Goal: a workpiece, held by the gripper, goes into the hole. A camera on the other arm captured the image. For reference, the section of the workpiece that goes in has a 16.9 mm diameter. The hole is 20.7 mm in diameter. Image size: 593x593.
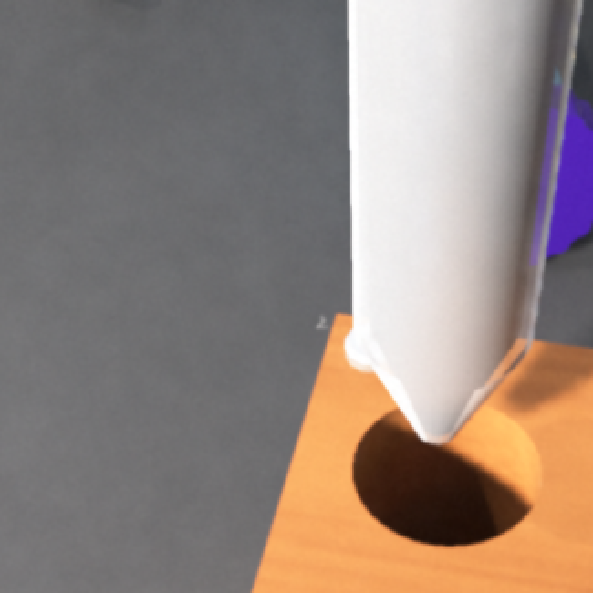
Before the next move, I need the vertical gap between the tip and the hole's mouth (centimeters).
0.74
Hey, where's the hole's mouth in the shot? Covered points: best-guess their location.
(446, 469)
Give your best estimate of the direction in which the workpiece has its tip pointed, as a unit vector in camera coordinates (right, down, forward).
[0.02, 0.61, 0.79]
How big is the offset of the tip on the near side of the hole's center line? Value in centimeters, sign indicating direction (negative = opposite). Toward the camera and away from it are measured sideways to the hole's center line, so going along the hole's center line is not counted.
0.06
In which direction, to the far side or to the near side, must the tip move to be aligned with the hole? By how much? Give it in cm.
0.06 cm to the far side
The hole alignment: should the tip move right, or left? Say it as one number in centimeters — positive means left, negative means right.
-0.13
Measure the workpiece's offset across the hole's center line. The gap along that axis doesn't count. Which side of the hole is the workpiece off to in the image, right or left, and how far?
Left, 1.3 mm
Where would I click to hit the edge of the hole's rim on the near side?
(441, 546)
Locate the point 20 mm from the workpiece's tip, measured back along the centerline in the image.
(446, 285)
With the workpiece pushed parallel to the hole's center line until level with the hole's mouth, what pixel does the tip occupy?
(434, 472)
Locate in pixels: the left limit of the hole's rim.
(352, 462)
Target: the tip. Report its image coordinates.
(437, 428)
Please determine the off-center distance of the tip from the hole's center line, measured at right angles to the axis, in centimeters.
0.14
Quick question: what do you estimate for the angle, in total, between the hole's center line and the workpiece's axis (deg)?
0
